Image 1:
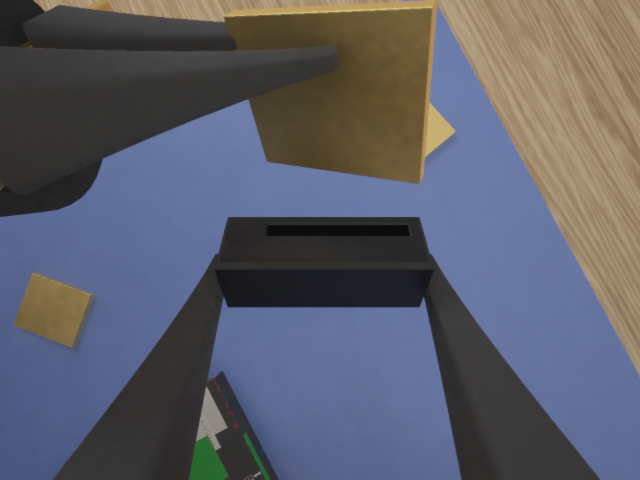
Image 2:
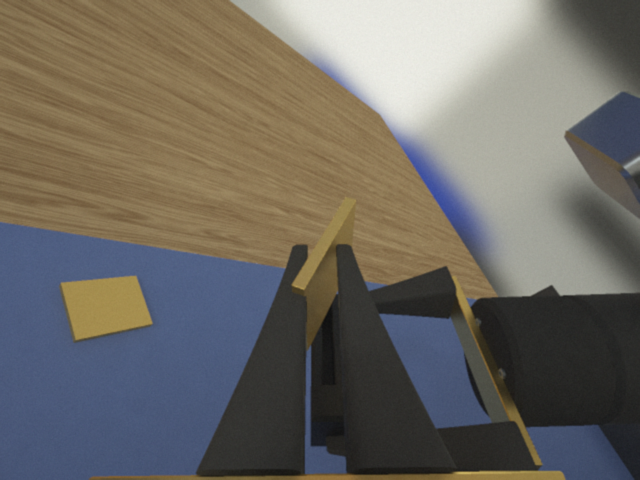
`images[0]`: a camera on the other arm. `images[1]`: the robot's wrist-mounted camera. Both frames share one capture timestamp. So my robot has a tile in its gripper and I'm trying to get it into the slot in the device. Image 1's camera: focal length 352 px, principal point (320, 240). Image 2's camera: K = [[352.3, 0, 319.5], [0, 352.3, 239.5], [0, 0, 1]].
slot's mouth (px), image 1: (338, 229)
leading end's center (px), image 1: (339, 168)
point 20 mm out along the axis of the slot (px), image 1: (340, 190)
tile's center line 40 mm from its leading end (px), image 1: (323, 44)
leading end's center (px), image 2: (326, 302)
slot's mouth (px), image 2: (327, 336)
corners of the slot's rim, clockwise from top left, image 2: (321, 299), (331, 299), (335, 383), (322, 383)
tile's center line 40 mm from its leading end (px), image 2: (327, 250)
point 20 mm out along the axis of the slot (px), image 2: (328, 313)
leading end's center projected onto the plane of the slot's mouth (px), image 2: (325, 337)
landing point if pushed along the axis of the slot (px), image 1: (336, 226)

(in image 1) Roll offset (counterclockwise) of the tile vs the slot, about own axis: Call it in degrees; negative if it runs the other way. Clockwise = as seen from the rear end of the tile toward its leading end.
-24

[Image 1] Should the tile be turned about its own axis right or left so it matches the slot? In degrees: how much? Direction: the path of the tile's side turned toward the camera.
right, 24°

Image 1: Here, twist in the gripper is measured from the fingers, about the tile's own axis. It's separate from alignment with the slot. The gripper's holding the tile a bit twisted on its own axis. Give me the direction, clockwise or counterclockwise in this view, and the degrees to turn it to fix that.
Counterclockwise, 24°

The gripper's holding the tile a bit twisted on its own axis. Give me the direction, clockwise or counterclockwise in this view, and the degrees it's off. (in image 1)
Clockwise, 24°

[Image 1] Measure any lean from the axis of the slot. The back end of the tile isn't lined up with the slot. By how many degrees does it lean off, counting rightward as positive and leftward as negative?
-8°

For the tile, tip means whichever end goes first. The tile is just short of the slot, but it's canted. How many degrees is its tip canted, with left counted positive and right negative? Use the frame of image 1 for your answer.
-8°

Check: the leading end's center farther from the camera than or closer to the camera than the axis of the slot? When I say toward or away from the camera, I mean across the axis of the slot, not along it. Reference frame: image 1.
farther

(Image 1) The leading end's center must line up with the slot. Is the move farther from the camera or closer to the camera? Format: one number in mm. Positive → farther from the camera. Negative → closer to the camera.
-1.3

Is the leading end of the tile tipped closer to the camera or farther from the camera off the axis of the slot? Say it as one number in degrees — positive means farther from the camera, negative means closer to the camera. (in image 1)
0

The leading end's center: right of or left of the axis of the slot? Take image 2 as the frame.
left
